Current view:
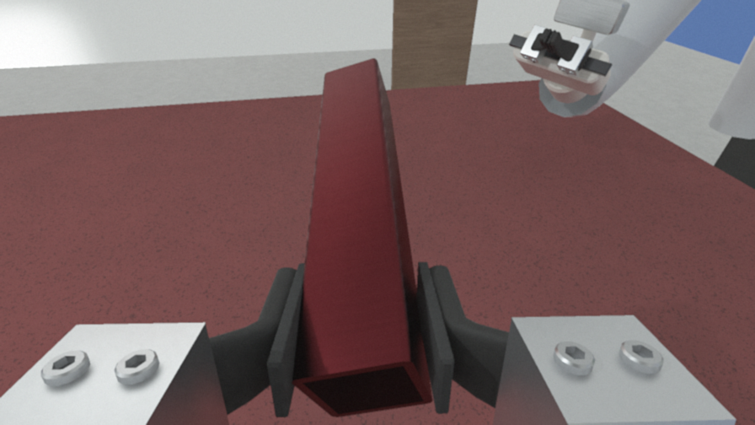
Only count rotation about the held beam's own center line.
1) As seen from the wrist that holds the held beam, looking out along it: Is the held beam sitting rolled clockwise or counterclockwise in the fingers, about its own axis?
counterclockwise
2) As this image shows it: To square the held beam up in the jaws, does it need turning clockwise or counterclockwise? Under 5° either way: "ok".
clockwise
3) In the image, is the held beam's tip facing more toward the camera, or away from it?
away
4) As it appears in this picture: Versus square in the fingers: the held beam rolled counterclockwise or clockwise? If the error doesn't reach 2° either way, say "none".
counterclockwise
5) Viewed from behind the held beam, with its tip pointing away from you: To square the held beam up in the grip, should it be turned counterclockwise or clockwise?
clockwise
